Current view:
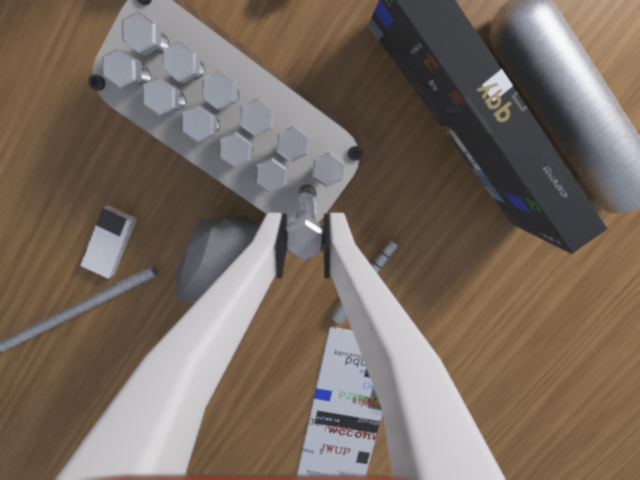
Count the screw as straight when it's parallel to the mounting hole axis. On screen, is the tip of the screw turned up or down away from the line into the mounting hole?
up
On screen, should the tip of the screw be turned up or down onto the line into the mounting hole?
down
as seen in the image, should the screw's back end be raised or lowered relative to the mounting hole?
it should be raised.
